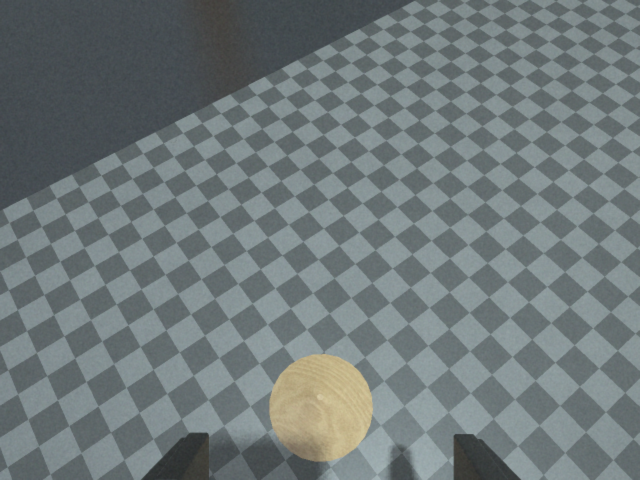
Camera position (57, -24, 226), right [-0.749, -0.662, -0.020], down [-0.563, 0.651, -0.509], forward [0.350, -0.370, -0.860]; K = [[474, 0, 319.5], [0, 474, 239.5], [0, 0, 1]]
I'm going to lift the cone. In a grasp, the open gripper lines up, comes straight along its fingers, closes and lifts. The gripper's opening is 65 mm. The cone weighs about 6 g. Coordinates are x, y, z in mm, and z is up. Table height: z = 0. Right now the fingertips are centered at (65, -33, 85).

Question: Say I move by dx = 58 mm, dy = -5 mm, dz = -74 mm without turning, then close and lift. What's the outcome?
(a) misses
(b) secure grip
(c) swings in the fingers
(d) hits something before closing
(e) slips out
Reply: d

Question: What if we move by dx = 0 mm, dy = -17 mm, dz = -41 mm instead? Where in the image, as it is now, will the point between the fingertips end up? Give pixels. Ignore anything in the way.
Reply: (362, 439)

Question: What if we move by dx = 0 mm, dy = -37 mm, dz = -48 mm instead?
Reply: (394, 400)

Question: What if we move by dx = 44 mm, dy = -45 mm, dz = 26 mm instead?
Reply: (317, 219)

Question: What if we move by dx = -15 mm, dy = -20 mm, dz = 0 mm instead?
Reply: (420, 449)

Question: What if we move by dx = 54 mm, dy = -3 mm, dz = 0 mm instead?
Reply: (205, 332)
